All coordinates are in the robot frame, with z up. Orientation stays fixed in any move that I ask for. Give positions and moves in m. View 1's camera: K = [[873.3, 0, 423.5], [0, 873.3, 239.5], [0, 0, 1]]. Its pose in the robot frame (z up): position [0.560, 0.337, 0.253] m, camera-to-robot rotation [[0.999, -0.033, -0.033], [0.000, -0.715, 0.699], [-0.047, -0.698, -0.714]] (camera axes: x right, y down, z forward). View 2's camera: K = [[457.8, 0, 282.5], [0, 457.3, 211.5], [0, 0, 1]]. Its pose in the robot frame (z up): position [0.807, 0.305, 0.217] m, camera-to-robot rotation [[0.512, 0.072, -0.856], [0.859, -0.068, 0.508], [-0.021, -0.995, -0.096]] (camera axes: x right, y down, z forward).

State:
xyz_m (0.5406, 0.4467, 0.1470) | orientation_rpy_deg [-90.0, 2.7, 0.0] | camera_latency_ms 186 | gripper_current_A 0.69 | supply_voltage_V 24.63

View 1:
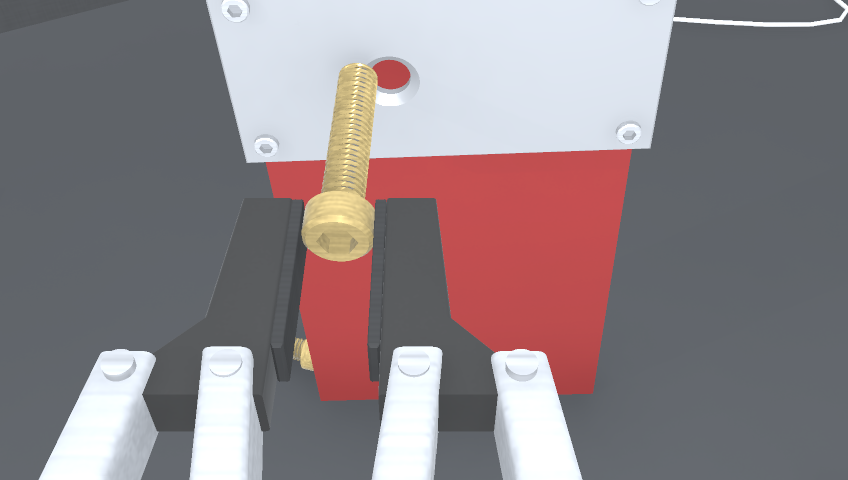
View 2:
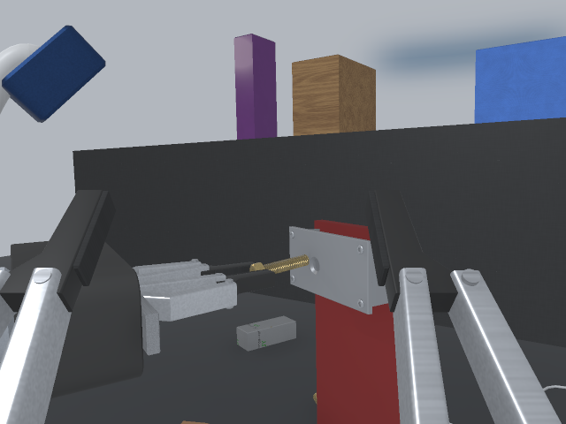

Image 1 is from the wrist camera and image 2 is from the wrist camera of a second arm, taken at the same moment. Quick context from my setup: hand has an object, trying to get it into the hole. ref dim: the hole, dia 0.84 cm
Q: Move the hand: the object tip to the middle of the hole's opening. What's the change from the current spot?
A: (0.0059, 0.0027, -0.0034)
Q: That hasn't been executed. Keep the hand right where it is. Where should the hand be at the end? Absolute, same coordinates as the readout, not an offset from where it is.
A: (0.5406, 0.4467, 0.1470)
